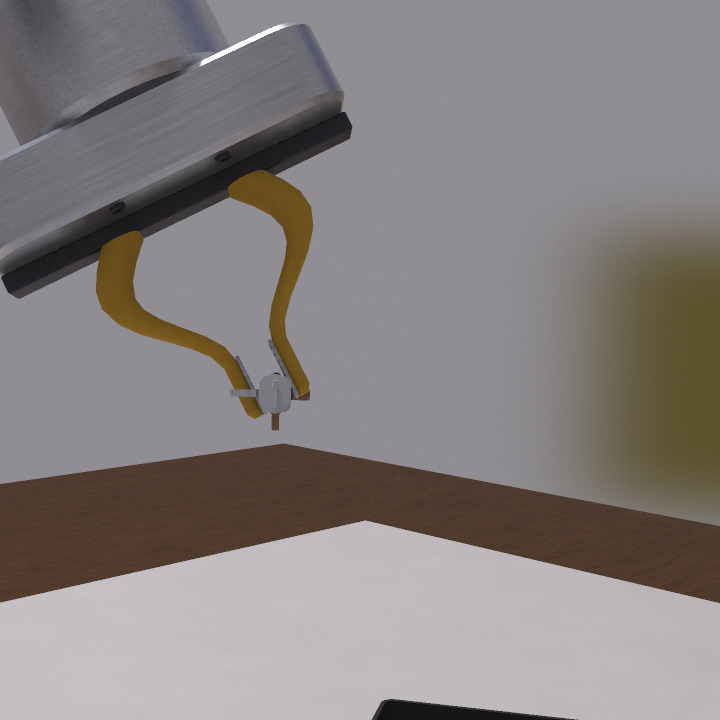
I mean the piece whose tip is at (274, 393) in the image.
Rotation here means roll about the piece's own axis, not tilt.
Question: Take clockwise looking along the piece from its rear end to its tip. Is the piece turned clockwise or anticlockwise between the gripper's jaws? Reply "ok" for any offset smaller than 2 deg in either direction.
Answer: anticlockwise
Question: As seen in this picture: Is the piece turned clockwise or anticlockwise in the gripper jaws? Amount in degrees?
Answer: clockwise, 28.3 deg
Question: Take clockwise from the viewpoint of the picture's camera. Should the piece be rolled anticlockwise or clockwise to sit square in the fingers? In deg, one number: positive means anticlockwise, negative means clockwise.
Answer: 28.3
